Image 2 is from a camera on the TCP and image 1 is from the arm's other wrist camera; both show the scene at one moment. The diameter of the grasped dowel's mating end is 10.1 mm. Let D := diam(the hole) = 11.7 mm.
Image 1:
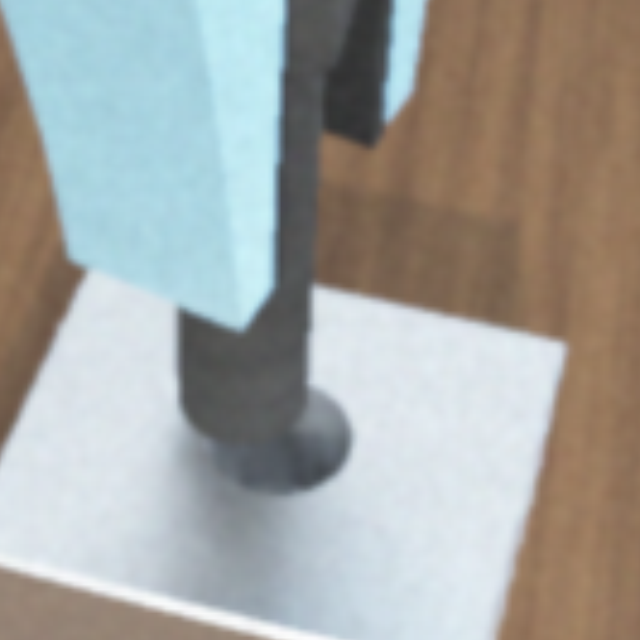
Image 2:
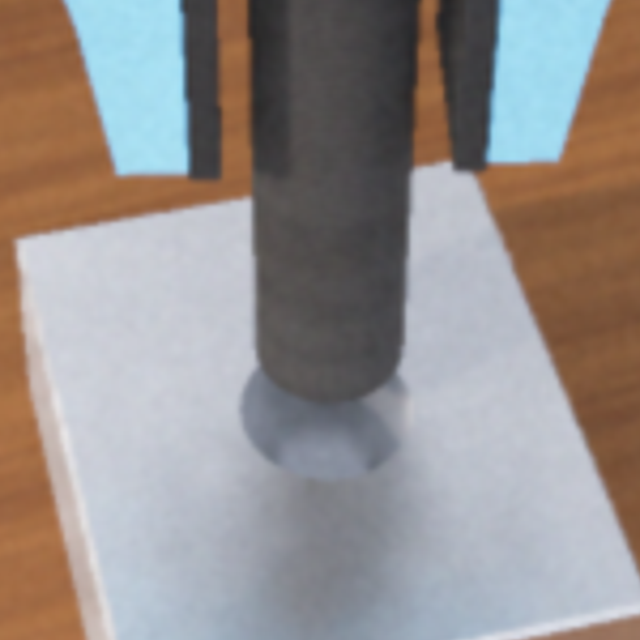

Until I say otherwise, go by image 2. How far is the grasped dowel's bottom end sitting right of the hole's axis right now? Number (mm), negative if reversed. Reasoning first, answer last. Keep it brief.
Tip at (329, 357), hole at (326, 408)
Gap along the axis ≈ 1.2 mm
Pushed straight in, it lands at (328, 368)
Its miss has a component of 0.7 px right
Scale that way ≈ 14.7 px/mm
Offset = 0.7 / 14.7 = 0.0 mm
Answer: 0.0

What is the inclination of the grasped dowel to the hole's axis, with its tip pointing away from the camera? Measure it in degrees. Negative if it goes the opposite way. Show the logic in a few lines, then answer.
If it were straight, the grasped dowel would be seen about 38° from end-on
It's seen about 39° from end-on
Its tail end leans 39 - 38 = 1° away from the camera, so its tip points towards the camera
Answer: -1

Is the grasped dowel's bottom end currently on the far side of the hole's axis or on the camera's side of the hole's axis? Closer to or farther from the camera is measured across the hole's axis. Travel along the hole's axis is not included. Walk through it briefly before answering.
Image 2: tip at (329, 357), hole at (326, 408)
Image 1: tip at (242, 406), hole at (278, 435)
Let g be the gap along the axis, d the offset away from image 2's camera, and s the offset to the right in image 2
s ≈ 0.0 mm
In image 2 it looks 3.5 mm out along the axis: 0.6 g + 0.8 d = 3.5
In image 1 it looks -3.0 mm across the axis (right is positive): -0.87 d + 0.49 s = -3.0
Solving: g = 1.2 mm, d = 3.4 mm
Answer: far side

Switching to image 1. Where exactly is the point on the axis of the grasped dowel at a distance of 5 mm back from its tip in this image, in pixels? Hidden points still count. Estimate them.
(243, 365)

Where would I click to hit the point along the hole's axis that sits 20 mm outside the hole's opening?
(290, 259)

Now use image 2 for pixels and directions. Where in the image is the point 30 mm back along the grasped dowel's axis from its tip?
(333, 40)

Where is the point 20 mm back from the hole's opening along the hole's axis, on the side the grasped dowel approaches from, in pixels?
(334, 211)

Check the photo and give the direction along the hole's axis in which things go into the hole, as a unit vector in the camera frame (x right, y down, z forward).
[-0.01, 0.69, 0.72]

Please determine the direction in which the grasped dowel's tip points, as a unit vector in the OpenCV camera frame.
[0.01, 0.70, 0.72]

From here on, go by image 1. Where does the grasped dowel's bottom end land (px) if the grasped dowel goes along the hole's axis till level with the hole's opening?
(242, 415)

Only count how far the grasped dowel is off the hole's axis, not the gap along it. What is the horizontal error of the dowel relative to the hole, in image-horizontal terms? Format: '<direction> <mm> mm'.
left 2.9 mm
